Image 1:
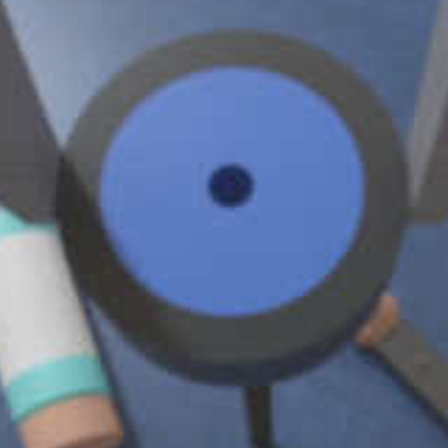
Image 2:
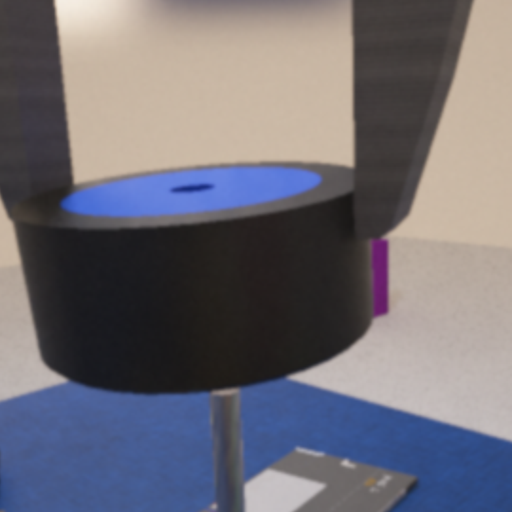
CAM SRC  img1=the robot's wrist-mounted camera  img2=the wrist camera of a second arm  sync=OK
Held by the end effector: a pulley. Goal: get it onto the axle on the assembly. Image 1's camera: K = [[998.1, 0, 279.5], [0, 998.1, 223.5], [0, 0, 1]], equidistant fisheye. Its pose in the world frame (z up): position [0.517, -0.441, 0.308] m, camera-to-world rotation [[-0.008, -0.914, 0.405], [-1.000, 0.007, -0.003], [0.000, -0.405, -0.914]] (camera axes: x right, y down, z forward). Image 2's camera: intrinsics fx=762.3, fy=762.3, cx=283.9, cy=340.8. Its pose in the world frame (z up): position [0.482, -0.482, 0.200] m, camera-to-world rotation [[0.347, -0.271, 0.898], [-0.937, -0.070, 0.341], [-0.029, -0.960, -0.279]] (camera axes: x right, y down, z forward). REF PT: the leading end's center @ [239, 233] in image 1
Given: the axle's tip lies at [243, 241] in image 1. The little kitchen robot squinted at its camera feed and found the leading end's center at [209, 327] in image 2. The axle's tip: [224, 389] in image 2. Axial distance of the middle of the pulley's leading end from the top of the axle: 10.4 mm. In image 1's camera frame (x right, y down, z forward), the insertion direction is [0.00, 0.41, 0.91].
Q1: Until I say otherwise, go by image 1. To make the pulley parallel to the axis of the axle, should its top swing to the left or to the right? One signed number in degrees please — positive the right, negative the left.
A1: +1

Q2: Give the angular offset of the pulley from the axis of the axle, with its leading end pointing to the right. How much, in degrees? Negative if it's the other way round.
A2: +1

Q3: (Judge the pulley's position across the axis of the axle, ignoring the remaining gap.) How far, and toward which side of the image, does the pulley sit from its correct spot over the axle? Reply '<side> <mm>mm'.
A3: left 0.6mm

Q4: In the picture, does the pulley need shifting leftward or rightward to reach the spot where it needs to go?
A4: It needs shifting rightward.

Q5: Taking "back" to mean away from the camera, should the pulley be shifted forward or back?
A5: back

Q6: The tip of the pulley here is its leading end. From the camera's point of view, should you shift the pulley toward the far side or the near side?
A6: The far side

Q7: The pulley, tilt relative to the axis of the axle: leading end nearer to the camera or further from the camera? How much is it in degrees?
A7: 5 deg further

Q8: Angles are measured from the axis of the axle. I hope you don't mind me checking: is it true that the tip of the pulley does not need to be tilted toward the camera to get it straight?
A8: No
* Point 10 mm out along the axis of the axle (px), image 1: [241, 215]
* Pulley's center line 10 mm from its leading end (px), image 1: [235, 210]
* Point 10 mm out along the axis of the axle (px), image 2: [220, 324]
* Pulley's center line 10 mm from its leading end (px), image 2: [201, 259]
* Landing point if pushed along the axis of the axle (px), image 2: [213, 396]
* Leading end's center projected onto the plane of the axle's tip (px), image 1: [241, 259]

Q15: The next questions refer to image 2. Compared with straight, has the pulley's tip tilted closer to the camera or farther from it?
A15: Farther from the camera.
